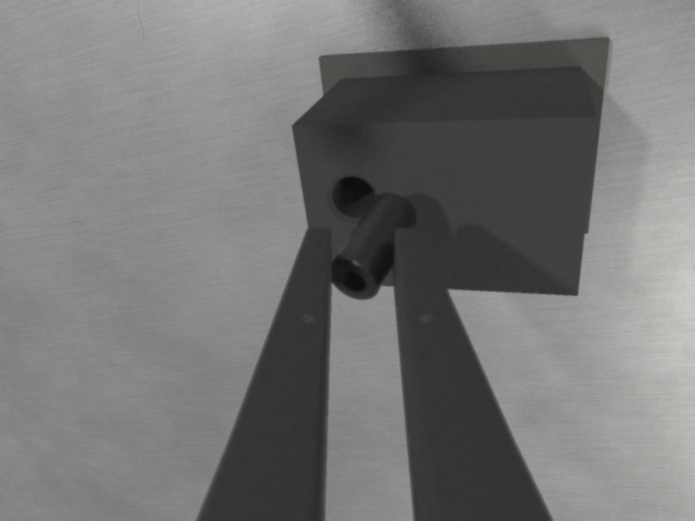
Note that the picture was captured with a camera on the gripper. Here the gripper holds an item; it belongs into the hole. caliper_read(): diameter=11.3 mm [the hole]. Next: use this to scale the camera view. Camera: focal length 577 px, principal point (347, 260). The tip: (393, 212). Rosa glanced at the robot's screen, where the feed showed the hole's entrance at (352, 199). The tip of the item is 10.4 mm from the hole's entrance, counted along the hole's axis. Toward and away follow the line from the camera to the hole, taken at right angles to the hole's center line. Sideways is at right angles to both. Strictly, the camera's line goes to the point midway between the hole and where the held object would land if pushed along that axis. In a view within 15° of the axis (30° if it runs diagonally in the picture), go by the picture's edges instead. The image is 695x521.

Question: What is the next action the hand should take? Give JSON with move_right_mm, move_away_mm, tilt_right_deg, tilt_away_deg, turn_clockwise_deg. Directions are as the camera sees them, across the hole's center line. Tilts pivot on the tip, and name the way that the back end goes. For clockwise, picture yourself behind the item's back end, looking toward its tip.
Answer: {"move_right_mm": -10.0, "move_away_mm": 7.6, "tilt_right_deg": 4, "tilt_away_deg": -16, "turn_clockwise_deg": 0}
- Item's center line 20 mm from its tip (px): (358, 272)
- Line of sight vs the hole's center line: 29°
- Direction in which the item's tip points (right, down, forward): [0.41, -0.65, 0.63]
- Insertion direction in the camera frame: [0.26, -0.51, 0.82]
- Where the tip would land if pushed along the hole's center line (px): (402, 193)
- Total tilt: 16°
